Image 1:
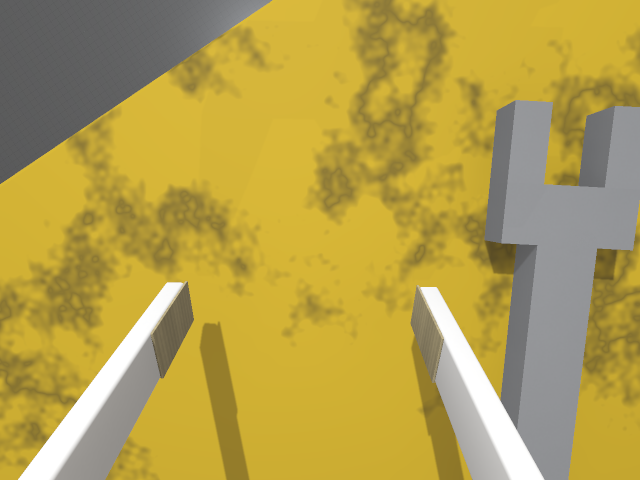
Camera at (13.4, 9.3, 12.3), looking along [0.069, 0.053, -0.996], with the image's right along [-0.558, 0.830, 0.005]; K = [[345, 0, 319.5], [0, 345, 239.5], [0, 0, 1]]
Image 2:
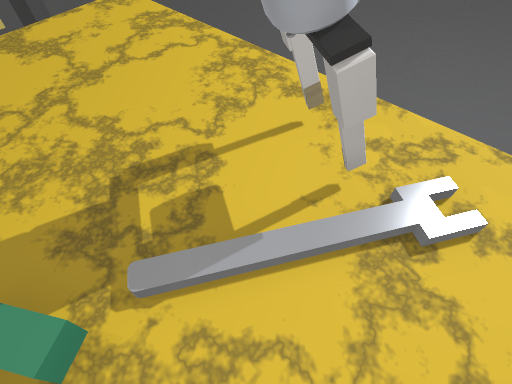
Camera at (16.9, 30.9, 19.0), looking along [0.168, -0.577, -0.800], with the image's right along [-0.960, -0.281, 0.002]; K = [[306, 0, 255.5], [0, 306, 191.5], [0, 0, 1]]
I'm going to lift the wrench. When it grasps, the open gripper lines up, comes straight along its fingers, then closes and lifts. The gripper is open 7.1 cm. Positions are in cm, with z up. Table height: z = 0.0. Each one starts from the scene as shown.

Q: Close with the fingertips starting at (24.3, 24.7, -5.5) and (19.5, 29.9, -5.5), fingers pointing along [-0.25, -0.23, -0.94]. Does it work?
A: No

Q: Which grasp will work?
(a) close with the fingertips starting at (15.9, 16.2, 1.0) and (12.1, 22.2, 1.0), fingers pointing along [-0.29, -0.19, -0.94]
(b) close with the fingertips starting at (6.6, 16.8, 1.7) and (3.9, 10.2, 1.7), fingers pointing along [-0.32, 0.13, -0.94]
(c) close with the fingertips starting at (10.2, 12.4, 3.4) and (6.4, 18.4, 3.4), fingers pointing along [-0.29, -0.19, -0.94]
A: (a)

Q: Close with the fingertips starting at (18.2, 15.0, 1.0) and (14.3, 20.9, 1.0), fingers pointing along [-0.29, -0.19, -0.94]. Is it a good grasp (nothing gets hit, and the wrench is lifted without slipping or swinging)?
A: Yes.
